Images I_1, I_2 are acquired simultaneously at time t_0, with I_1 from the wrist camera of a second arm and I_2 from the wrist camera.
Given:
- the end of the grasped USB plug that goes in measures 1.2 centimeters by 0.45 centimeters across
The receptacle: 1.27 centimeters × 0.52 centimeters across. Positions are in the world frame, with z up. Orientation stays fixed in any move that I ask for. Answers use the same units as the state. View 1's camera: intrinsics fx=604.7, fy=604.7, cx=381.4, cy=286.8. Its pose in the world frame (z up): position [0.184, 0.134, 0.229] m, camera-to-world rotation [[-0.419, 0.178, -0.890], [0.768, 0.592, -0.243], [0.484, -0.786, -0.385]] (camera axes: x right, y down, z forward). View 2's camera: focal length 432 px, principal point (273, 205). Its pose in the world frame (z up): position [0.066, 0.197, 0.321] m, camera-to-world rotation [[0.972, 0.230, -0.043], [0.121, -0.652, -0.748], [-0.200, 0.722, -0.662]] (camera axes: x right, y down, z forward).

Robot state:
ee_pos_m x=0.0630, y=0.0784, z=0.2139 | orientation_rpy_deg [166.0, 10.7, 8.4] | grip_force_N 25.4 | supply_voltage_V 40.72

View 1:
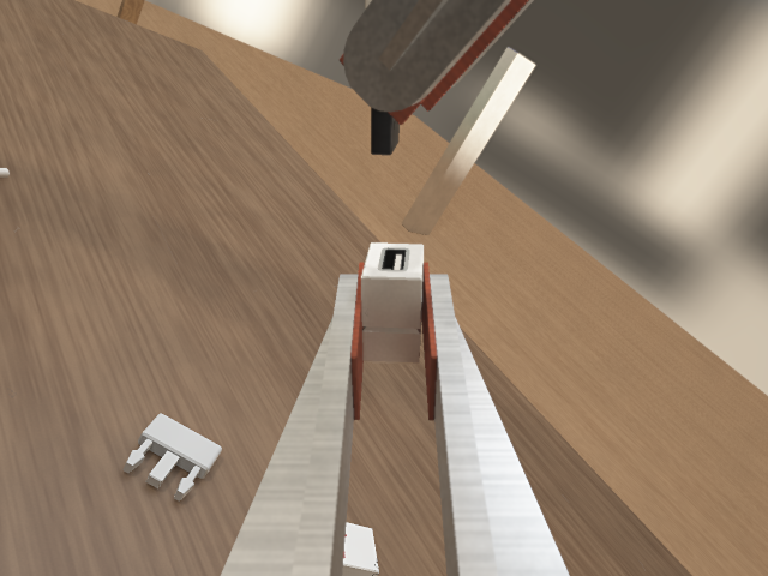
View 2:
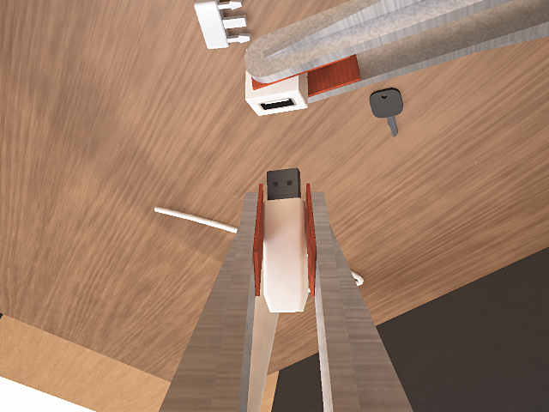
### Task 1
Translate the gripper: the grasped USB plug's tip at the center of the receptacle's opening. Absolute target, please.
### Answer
x=0.0543, y=0.0910, z=0.1911
